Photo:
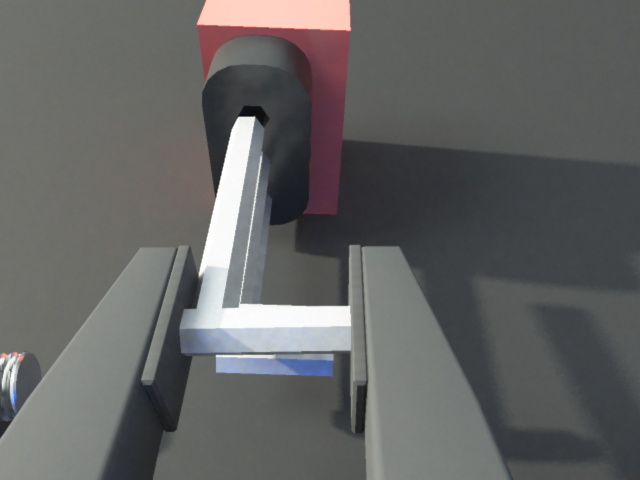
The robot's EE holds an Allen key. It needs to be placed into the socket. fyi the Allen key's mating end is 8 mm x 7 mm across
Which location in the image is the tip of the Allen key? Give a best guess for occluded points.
(248, 128)
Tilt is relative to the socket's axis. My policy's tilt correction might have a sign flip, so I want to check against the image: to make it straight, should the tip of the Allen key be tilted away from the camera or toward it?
The tip should be tilted toward the camera.
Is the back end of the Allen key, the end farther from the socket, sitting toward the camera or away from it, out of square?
Toward the camera
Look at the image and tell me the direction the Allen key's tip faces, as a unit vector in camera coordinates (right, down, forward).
[0.00, -0.66, 0.75]
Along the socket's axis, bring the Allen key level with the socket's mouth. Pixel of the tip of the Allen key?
(252, 109)
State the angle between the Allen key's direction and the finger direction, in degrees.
3 degrees
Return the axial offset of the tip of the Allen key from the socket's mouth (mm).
8.7 mm
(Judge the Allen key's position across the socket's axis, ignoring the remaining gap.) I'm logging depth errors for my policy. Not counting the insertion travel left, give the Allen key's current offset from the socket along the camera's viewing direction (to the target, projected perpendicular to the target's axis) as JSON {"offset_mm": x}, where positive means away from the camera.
{"offset_mm": -2.7}
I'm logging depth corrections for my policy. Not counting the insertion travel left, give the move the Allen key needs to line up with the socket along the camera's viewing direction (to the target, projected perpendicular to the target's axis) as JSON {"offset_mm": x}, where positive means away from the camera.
{"offset_mm": 2.7}
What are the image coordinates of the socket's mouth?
(253, 118)
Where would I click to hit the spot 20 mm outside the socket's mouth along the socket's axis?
(244, 165)
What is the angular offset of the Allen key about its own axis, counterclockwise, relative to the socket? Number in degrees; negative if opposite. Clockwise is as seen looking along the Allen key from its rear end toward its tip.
3
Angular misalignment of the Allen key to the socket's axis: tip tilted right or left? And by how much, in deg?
0 degrees
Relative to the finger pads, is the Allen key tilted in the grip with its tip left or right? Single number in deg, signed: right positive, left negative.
-1
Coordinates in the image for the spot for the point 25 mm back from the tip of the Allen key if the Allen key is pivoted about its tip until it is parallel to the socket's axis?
(236, 195)
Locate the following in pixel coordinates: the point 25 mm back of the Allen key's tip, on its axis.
(237, 188)
